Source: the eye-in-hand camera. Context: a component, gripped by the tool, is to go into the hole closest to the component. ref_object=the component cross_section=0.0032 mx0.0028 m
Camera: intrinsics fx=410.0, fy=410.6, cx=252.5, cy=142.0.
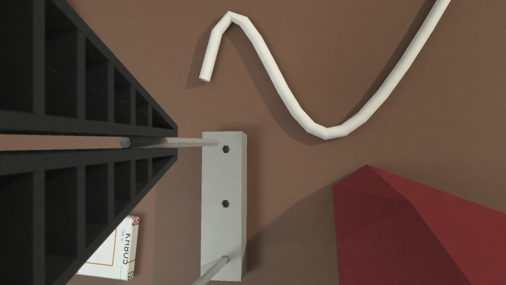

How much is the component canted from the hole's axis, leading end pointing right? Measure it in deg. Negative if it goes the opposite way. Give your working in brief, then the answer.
Leading end at (215, 142)
50 mm back along its center line: (166, 142)
If it were straight, that would be at (175, 127)
The difference has a component of 9.1 px left
At about 3.38 px/mm, that's 9.1 / 3.38 = 2.7 mm
Its tail end leans asin(2.7 / 50) = 3° that way, so its leading end points right
So: 3

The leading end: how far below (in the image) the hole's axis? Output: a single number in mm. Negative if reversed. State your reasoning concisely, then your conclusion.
Leading end at (215, 142), hole at (225, 149)
Gap along the axis ≈ 15.8 mm
Pushed straight in, it lands at (224, 145)
Its miss has a component of 3.8 px up in the image
Scale that way ≈ 2.26 px/mm
Offset = 3.8 / 2.26 = 1.7 mm
So: -1.7

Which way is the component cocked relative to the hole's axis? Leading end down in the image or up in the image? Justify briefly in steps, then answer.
Leading end at (215, 142)
50 mm back along its center line: (166, 142)
If it were straight, that would be at (175, 127)
The difference has a component of 14.7 px down in the image
At about 3.49 px/mm, that's 14.7 / 3.49 = 4.2 mm
Its tail end leans asin(4.2 / 50) = 5° that way, so its leading end points up in the image
So: up

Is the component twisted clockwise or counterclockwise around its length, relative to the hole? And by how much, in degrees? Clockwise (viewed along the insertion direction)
Can't tell exactly from this view: somewhere between 13° clockwise and 20° counterclockwise. I'd look again from closer, or from another side.

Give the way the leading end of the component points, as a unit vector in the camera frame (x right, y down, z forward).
[0.19, 0.00, 0.98]

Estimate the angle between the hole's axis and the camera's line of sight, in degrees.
12°
